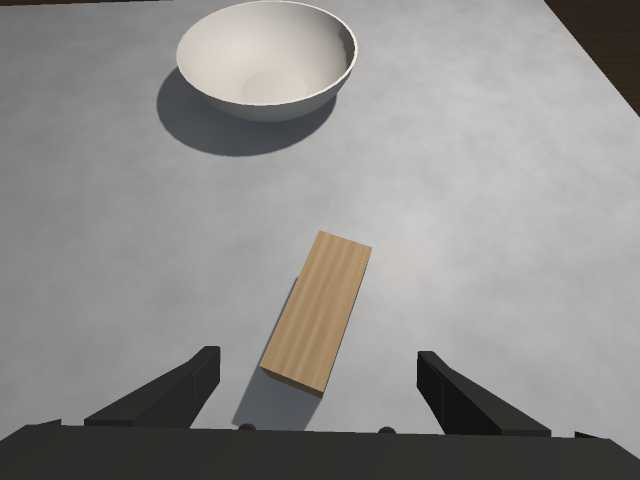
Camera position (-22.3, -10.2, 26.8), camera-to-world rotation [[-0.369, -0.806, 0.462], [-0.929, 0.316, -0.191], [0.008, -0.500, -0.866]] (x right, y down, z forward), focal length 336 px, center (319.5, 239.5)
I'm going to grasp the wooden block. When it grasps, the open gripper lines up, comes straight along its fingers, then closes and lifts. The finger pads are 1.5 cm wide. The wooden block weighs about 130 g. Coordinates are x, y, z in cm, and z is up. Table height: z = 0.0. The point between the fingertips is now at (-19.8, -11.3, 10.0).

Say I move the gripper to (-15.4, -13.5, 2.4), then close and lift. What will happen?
It's held firmly, and lifts cleanly.

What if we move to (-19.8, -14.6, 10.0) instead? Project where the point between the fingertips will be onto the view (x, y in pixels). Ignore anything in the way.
(380, 341)

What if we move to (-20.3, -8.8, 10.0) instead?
(272, 398)

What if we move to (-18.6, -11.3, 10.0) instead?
(309, 342)

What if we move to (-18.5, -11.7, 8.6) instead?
(316, 345)

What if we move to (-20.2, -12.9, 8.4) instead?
(349, 368)

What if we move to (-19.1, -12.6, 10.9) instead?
(339, 338)
